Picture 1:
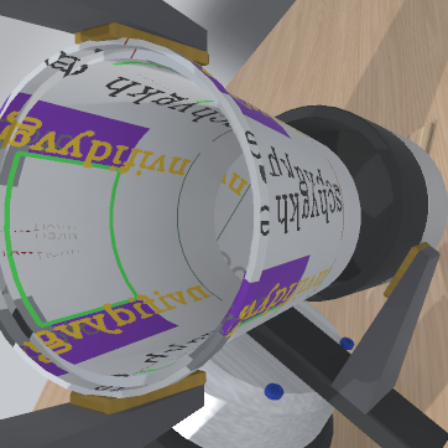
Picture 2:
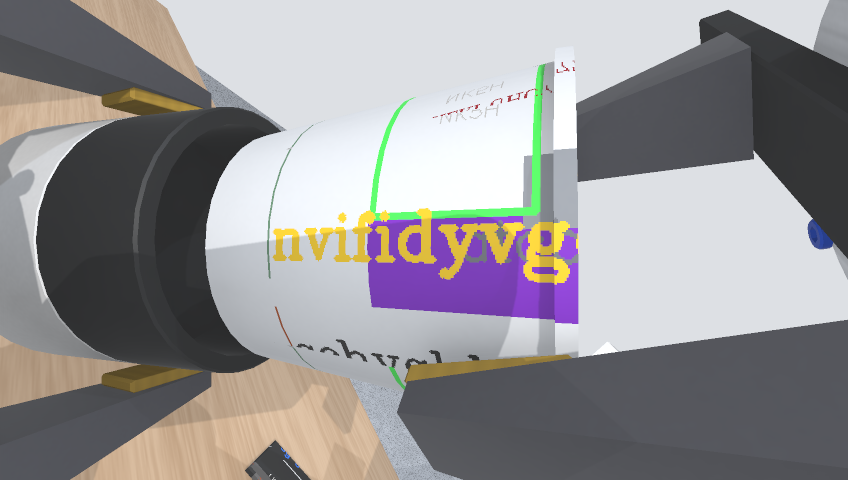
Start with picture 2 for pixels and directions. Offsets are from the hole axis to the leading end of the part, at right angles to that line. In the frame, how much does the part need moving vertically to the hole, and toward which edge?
1.1 mm, toward the top edge

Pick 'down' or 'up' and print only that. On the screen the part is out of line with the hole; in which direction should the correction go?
up

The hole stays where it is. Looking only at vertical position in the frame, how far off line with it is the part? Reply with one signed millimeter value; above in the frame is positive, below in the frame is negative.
-1.1 mm

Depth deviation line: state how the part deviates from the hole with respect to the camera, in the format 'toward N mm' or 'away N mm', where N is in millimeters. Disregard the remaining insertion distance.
toward 3.6 mm
